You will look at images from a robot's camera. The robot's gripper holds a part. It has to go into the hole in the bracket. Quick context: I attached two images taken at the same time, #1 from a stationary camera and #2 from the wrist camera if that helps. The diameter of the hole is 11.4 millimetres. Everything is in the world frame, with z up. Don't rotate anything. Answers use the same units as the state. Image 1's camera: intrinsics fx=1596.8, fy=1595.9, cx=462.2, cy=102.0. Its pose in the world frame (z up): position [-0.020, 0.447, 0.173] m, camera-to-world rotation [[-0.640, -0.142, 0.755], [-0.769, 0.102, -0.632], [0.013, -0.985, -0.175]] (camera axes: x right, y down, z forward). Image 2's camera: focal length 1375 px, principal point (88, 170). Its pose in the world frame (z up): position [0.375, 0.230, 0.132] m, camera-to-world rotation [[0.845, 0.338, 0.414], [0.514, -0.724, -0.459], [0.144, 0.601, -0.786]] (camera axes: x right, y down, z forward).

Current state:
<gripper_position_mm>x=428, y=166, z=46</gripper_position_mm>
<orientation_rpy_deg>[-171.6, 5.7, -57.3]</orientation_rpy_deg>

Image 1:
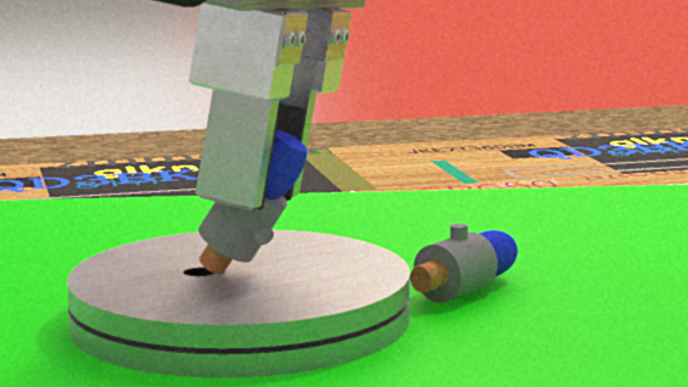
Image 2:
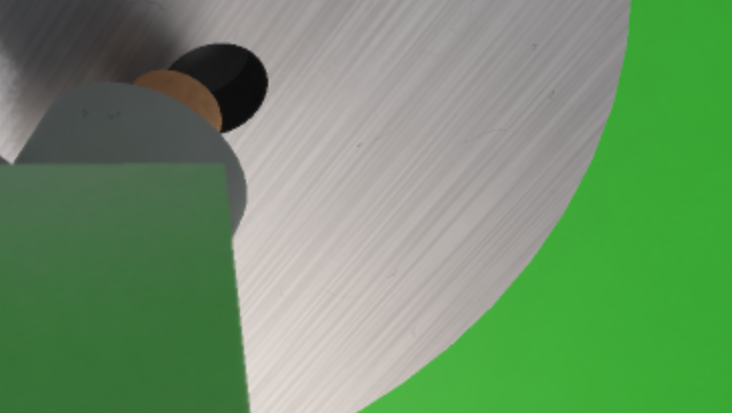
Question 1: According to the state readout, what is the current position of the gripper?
x=428, y=166, z=46
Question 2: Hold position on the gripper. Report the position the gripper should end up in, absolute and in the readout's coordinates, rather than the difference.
x=428, y=166, z=46
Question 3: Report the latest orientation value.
[-171.6, 5.7, -57.3]
